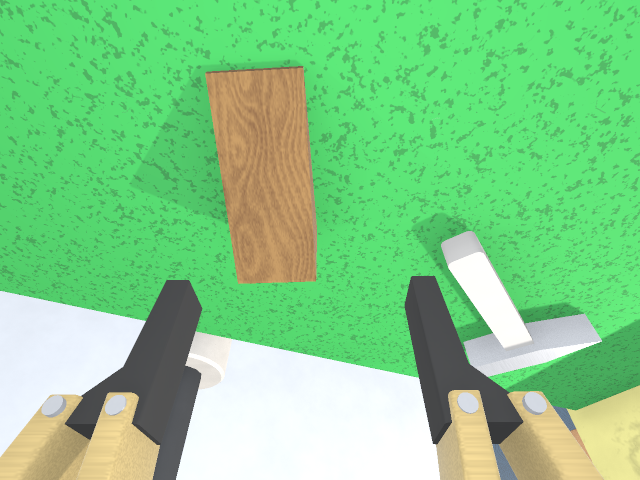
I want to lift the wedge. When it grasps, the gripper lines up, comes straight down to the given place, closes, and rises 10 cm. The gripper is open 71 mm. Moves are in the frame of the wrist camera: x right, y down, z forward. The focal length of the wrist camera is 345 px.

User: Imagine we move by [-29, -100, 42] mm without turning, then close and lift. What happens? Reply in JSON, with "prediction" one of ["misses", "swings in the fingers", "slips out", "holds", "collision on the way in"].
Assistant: {"prediction": "misses"}
